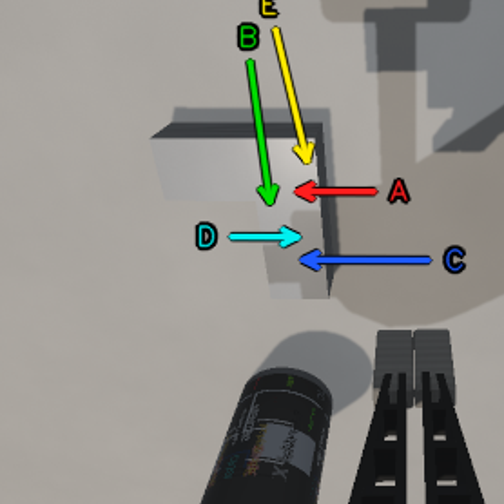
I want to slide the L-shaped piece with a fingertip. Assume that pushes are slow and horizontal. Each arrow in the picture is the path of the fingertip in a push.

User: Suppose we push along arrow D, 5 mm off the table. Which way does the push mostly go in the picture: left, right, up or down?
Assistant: right

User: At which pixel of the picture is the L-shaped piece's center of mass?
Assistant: (269, 197)

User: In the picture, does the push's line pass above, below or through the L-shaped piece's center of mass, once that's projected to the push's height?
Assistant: Below it

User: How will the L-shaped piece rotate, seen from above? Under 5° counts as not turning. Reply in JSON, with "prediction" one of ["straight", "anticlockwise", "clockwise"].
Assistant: {"prediction": "anticlockwise"}
